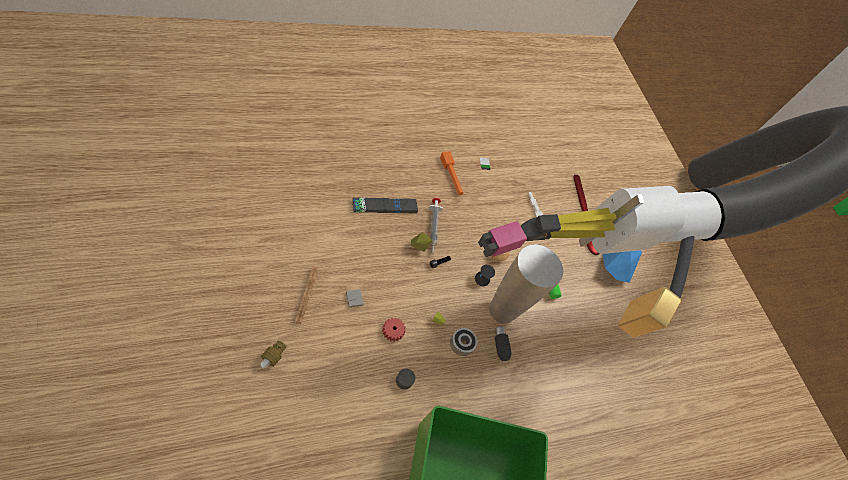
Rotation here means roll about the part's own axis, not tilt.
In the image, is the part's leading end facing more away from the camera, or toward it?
Toward
